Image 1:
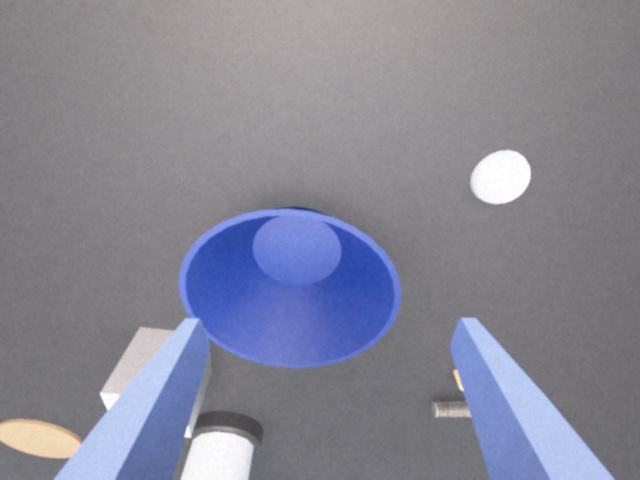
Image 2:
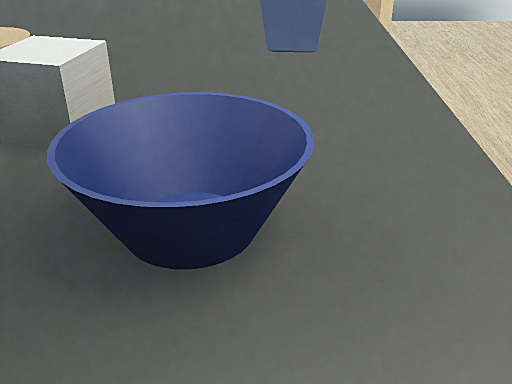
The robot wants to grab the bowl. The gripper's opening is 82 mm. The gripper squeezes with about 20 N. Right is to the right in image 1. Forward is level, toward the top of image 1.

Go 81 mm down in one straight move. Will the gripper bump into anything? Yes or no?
Yes
